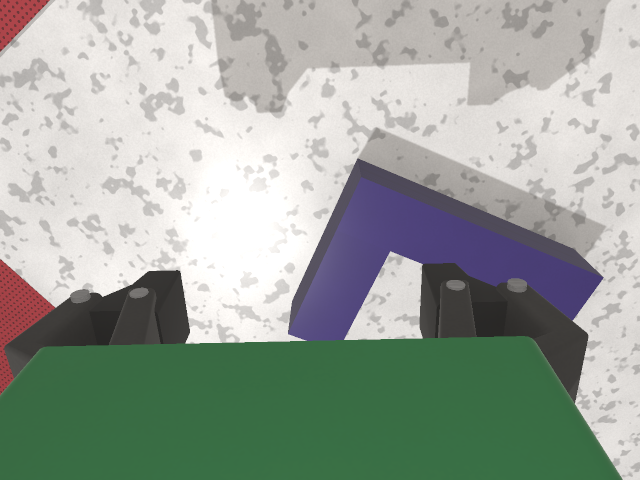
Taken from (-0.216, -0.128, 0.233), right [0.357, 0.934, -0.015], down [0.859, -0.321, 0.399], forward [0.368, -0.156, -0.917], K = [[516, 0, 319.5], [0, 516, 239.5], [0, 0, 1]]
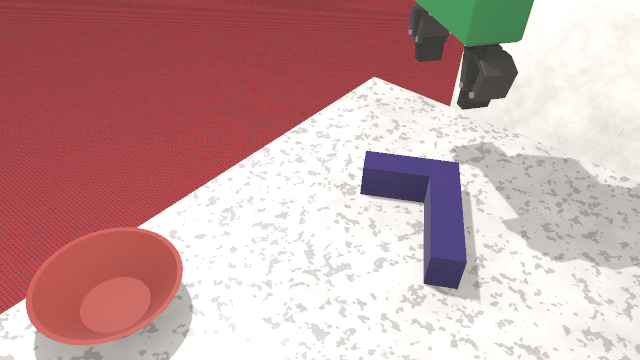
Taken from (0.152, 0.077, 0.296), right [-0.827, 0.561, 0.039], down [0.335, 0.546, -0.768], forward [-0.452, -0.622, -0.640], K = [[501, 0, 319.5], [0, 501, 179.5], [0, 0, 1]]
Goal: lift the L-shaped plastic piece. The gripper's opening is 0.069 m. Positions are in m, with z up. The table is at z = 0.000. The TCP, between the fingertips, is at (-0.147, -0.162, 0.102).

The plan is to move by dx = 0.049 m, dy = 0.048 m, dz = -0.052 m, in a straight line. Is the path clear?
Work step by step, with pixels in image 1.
Path of the gripper's tip: (302, 299) to (462, 298)
Height above the table: 0.102 m to 0.050 m
Nothing is in the way.
Answer: Yes

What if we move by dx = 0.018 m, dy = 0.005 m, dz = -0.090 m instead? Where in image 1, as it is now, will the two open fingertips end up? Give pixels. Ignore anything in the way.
(262, 233) and (411, 229)

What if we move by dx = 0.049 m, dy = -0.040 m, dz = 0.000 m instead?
(145, 455) and (347, 452)

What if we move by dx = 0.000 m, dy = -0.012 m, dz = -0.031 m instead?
(177, 268) and (373, 263)

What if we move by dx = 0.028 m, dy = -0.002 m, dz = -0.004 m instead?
(221, 370) and (437, 365)
